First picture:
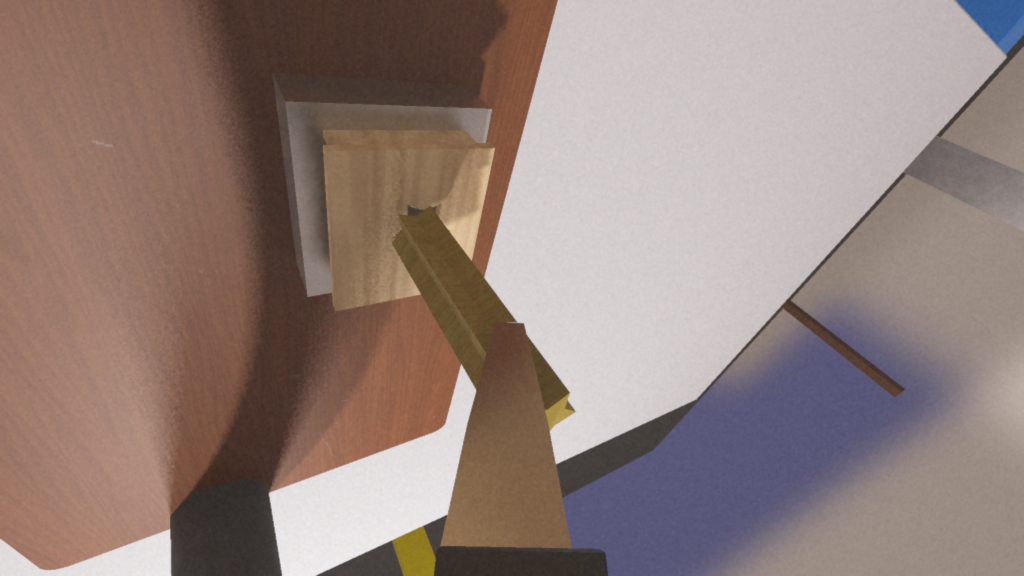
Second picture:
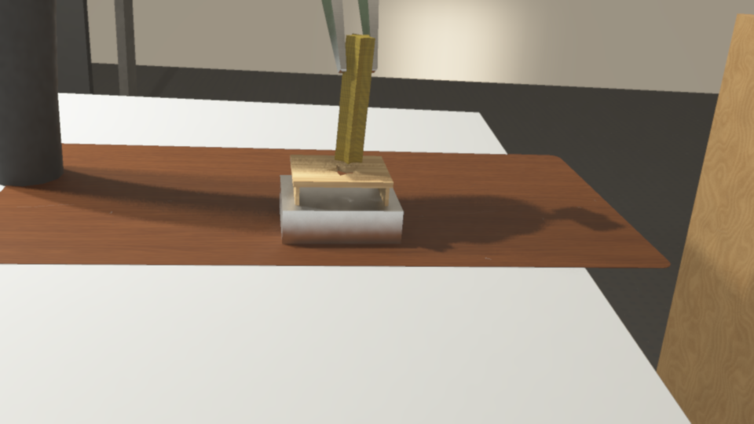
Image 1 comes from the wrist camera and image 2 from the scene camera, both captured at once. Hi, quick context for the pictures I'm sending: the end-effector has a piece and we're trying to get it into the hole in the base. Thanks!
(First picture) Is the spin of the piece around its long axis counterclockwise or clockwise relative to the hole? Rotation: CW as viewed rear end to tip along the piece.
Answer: counterclockwise
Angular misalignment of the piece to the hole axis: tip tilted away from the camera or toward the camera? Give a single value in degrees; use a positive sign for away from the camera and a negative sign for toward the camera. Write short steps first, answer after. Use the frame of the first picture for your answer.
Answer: If it were straight, the piece would be seen about 41° from end-on
It's seen about 38° from end-on
Its rear end leans 41 - 38 = 3° toward the camera, so its tip points away from the camera
Answer: 3
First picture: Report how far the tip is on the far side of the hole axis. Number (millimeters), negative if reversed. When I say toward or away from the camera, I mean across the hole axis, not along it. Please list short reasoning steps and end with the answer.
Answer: The first picture: tip at (416, 229), hole at (423, 226)
The second picture: tip at (348, 160), hole at (344, 170)
Let g be the gap along the axis, d the offset away from the first picture's camera, and s the offset to the right in the first picture
s ≈ -3.3 mm
In the first picture it looks -0.4 mm out along the axis: 0.66 g + 0.75 d + 0.01 s = -0.4
In the second picture it looks 8.3 mm out along the axis: 0.95 g - 0.2 d - 0.26 s = 8.3
Solving: g = 6.5 mm, d = -6.2 mm
Answer: -6.2
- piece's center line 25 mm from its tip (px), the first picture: (440, 264)
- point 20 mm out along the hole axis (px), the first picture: (441, 253)
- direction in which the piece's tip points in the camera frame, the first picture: [-0.50, -0.61, 0.61]
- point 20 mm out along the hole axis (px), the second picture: (345, 146)
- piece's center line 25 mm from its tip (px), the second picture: (351, 130)
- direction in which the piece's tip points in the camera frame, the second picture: [-0.11, 0.93, 0.35]
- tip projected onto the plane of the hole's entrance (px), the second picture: (348, 167)
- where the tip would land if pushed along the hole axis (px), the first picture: (411, 220)
